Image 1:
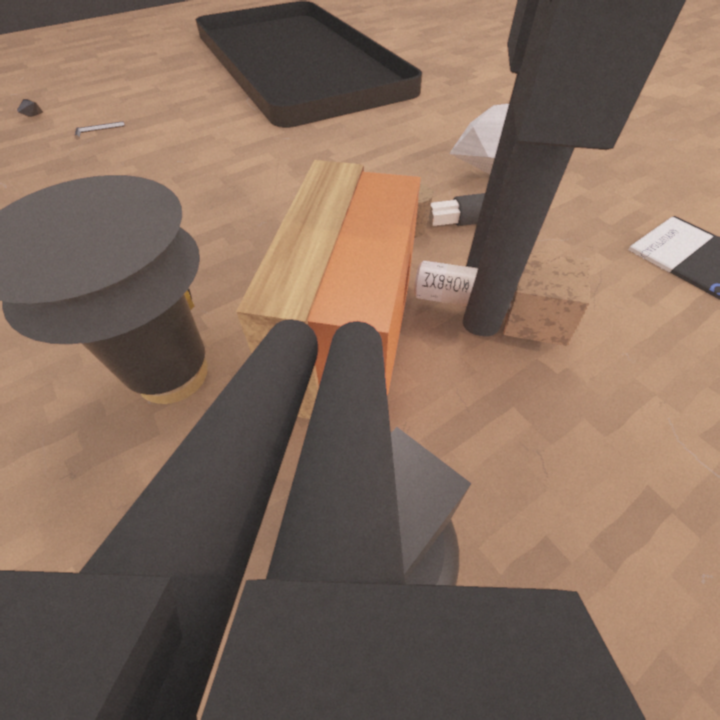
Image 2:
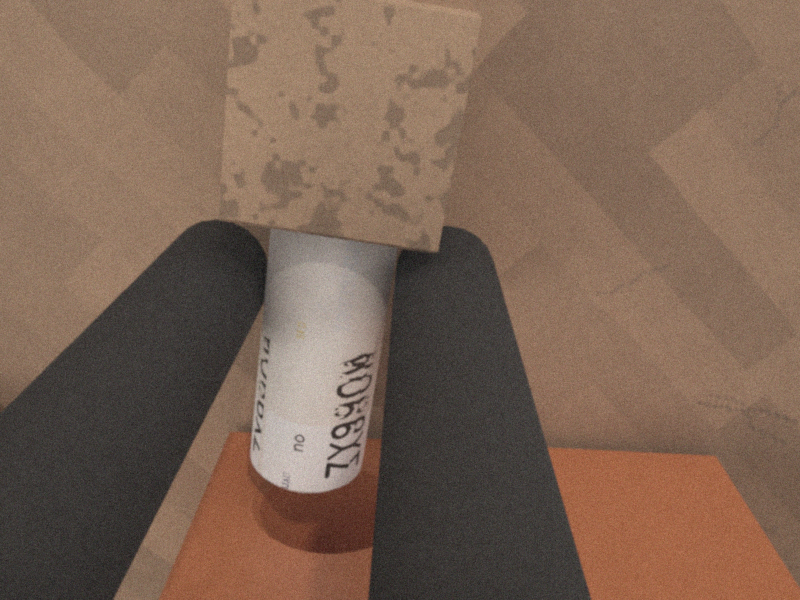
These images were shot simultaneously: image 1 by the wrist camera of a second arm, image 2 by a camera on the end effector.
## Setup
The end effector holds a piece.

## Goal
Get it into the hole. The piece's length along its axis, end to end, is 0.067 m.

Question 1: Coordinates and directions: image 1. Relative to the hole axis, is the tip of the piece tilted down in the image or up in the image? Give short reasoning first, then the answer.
Tip at (417, 279)
50 mm back along its center line: (535, 297)
If it were straight, that would be at (533, 293)
The difference has a component of 3.4 px down in the image
At about 2.41 px/mm, that's 3.4 / 2.41 = 1.4 mm
Its tail end leans asin(1.4 / 50) = 2° that way, so its tip points up in the image
Final answer: up
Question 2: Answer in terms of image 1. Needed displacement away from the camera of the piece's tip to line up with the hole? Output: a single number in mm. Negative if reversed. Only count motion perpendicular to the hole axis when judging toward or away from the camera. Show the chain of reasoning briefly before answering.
Image 1: tip at (417, 279), hole at (407, 279)
Image 2: tip at (305, 462), hole at (332, 500)
Let g be the gap along the axis, d the offset away from image 1's camera, and s the offset downward in image 1
s ≈ -0.6 mm
In image 1 it looks 4.7 mm out along the axis: 1.0 g + 0.04 d = 4.7
In image 2 it looks -4.0 mm across the axis (right is positive): -0.68 d + 0.73 s = -4.0
Solving: g = 4.5 mm, d = 5.2 mm
Final answer: -5.2
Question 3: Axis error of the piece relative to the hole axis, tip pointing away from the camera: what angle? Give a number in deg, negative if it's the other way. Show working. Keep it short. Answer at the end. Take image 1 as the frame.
If it were straight, the piece would be seen about 89° from end-on
It's seen about 82° from end-on
Its tail end leans 89 - 82 = 7° closer to the camera, so its tip points farther from the camera
Final answer: 7
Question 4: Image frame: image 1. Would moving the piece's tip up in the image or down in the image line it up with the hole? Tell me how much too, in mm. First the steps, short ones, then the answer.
Tip at (417, 279), hole at (407, 279)
Gap along the axis ≈ 4.5 mm
Pushed straight in, it lands at (407, 278)
Its miss has a component of 1.5 px up in the image
Scale that way ≈ 2.31 px/mm
Offset = 1.5 / 2.31 = 0.6 mm
Final answer: down, 0.6 mm
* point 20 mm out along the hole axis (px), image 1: (453, 285)
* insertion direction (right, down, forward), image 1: [-0.98, -0.15, 0.13]
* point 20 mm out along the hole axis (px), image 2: (334, 379)
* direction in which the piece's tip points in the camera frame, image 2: [-0.15, 0.89, 0.42]
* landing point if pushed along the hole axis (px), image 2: (305, 487)
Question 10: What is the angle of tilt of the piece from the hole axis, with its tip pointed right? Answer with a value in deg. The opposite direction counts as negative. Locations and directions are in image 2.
-6
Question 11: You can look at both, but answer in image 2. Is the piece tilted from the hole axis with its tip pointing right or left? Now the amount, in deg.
left, 6°
